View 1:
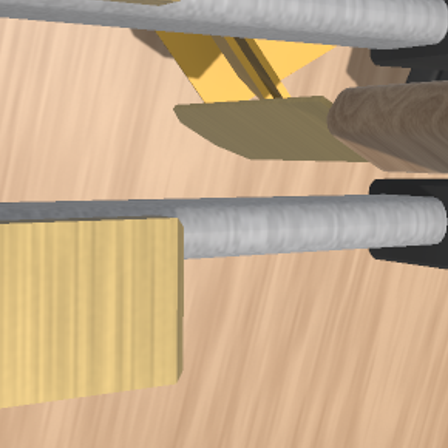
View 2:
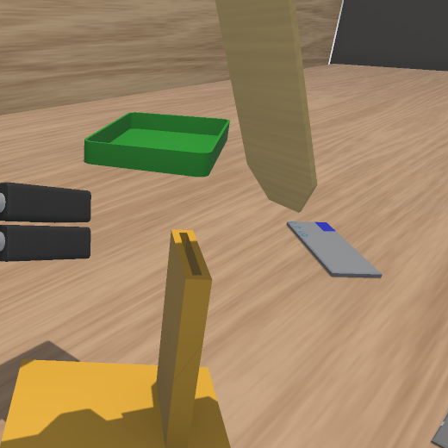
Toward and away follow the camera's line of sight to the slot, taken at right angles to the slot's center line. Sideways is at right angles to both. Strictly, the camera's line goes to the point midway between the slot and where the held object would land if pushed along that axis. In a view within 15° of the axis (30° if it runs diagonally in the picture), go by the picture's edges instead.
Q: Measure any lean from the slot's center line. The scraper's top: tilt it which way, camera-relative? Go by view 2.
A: Away from the camera.
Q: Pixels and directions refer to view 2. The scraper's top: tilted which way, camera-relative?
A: Toward the camera.
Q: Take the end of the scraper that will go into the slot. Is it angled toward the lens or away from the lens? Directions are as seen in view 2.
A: Away from the lens
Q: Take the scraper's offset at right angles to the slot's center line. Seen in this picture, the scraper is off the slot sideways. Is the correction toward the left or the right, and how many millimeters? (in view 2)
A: Toward the left, 18.6 mm
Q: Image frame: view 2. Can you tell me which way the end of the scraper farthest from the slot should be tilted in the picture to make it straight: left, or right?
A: Right
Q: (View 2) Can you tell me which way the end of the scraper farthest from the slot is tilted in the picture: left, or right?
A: Left
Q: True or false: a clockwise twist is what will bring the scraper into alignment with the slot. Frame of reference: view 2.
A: True
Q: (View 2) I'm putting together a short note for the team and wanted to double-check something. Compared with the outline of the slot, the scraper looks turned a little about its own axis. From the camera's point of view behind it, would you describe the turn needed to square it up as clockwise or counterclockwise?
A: Clockwise
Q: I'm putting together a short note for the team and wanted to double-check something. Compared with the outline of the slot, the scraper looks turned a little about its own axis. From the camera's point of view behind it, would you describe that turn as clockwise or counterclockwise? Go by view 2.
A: Counterclockwise
